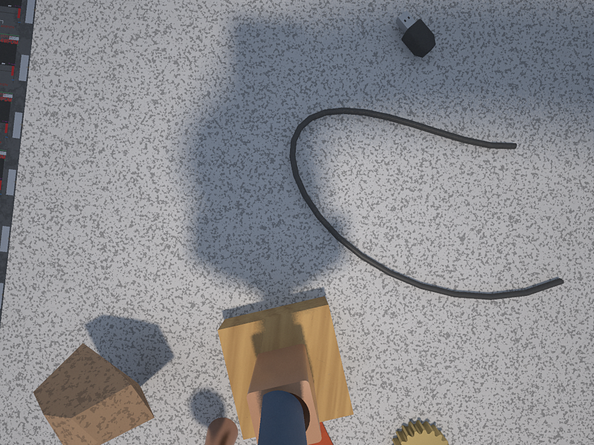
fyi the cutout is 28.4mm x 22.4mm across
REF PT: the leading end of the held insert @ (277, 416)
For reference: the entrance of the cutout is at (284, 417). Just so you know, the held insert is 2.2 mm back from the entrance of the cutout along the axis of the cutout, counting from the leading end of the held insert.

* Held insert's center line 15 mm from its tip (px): (277, 436)
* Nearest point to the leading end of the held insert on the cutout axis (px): (284, 420)

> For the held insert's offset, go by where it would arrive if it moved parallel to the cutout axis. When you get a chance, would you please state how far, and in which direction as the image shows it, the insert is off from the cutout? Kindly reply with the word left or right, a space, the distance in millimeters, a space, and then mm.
left 3.5 mm

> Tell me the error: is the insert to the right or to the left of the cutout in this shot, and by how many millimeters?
To the left, 3.5 millimeters
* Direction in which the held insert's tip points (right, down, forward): [-0.04, 0.03, 1.00]

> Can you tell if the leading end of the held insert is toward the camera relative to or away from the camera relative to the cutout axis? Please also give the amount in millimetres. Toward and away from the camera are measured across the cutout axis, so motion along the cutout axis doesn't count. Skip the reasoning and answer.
Toward, 2.0 mm

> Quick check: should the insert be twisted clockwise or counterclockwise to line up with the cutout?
counterclockwise
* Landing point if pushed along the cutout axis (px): (277, 413)
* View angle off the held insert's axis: 32.6°

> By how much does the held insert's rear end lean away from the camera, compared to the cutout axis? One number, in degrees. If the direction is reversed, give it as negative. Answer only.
-2.3
